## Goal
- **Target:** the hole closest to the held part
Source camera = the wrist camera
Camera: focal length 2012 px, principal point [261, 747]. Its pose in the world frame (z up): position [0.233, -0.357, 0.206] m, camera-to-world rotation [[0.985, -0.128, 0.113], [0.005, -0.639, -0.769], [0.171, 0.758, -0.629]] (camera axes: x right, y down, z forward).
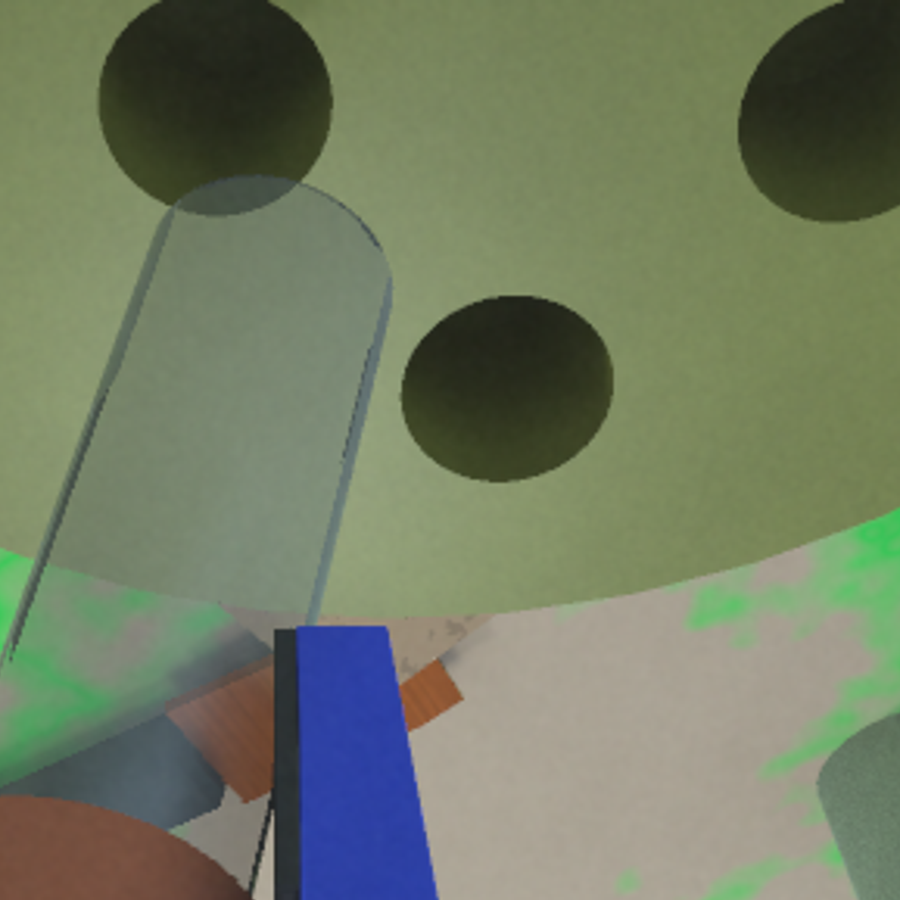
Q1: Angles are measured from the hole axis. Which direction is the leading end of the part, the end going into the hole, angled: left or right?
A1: right
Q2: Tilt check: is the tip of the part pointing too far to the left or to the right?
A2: right
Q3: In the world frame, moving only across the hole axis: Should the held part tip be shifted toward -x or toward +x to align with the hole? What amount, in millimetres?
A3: -x, 4.6 mm
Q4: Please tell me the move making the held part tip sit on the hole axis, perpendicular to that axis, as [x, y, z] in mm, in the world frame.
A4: [-4.6, 1.0, -1.0]
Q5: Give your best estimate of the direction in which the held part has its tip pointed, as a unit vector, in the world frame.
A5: [0.35, 0.01, -0.94]
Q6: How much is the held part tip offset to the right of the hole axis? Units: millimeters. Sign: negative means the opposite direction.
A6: 4.7
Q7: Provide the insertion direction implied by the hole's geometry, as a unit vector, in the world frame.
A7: [0.17, -0.18, -0.97]
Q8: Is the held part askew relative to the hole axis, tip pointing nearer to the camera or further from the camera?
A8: nearer
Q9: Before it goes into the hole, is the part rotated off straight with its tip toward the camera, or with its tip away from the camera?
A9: It's rotated with its tip toward the camera.
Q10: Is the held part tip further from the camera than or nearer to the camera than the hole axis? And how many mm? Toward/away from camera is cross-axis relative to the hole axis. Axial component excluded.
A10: further, 0.9 mm
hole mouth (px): [215, 106]
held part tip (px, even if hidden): [272, 273]
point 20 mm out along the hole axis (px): [210, 211]
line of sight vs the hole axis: 22°
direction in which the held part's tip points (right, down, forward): [0.19, -0.76, 0.62]
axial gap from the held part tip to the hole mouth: 28.0 mm
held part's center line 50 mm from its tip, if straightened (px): [276, 702]
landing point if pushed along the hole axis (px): [271, 118]
